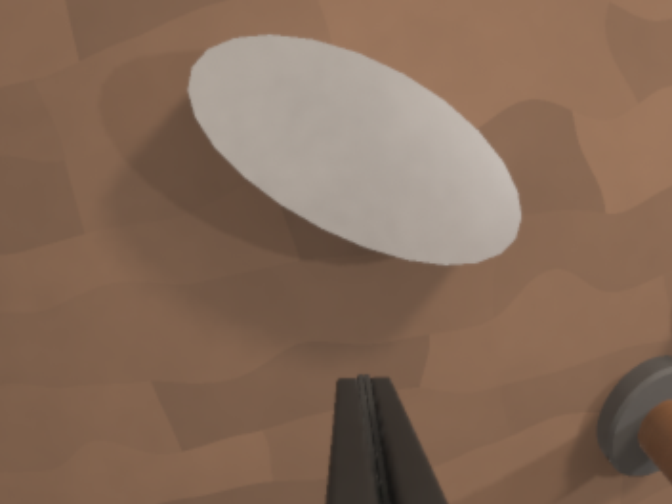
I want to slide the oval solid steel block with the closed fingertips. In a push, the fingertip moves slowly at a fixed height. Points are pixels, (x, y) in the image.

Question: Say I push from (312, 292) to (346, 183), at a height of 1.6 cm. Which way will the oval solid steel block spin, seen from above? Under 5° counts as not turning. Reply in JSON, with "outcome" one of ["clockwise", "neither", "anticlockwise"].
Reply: {"outcome": "neither"}

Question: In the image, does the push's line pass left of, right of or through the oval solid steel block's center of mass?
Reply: Through it
